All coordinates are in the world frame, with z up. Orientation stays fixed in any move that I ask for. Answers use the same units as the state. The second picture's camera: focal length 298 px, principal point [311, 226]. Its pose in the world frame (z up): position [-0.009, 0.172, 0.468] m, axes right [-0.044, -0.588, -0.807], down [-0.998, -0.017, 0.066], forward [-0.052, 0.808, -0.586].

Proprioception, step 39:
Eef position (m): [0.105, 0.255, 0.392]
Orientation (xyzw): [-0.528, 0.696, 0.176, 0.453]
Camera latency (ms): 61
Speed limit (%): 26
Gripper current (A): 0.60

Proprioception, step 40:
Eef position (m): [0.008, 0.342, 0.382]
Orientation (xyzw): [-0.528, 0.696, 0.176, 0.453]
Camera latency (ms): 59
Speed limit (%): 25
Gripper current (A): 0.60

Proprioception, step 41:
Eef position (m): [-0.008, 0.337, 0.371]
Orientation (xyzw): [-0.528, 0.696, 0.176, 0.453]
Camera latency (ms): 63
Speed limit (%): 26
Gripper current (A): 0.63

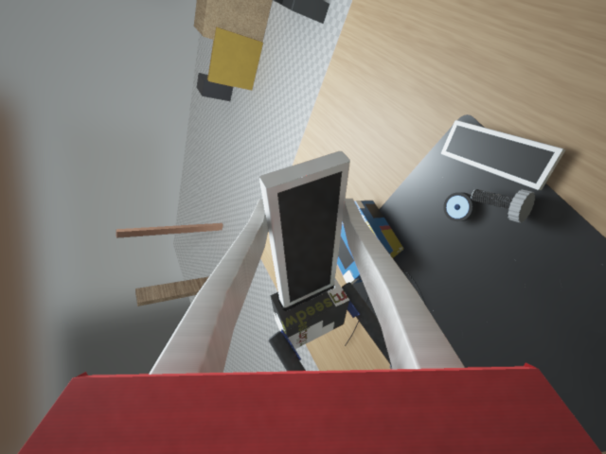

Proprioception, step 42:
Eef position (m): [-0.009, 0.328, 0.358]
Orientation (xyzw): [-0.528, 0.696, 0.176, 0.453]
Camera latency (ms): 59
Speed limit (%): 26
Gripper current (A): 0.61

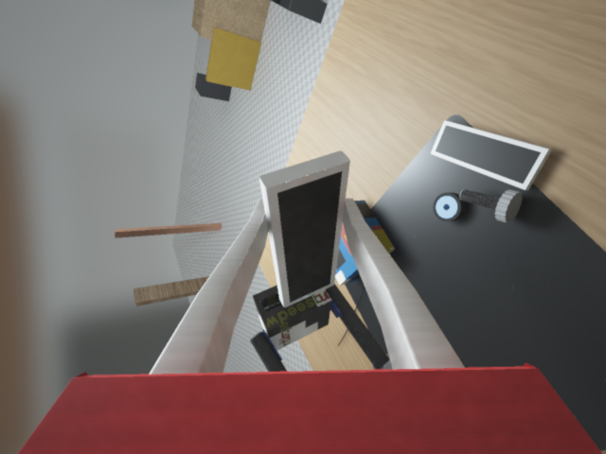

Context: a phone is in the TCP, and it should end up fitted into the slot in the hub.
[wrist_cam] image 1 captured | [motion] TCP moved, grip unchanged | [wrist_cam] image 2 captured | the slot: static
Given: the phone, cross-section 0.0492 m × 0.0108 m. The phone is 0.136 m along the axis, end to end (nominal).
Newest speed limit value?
26%
